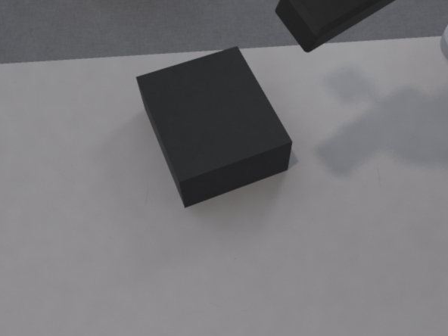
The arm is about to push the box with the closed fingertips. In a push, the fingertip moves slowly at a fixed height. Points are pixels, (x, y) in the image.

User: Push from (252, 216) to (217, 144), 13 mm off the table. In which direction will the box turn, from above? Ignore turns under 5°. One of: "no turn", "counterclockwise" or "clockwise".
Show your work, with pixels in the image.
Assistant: In the image, it goes mostly up.
The center of mass is at (212, 123). Projected to the push's height, it's at (212, 132).
The push's line passes through the center of mass.
Pushing up, through the center of mass, slides it with almost no turn.
Answer: no turn
